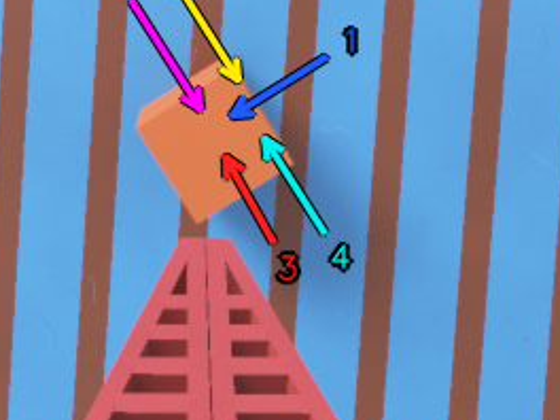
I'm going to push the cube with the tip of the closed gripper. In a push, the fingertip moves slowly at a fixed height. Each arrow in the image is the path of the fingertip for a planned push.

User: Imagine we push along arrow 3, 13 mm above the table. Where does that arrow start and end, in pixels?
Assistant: From (273, 241) to (225, 157)

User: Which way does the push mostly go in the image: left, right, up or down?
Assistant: up

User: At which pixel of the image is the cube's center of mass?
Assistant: (213, 135)

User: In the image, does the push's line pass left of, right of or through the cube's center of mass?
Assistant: Through it

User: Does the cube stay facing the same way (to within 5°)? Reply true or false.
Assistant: true
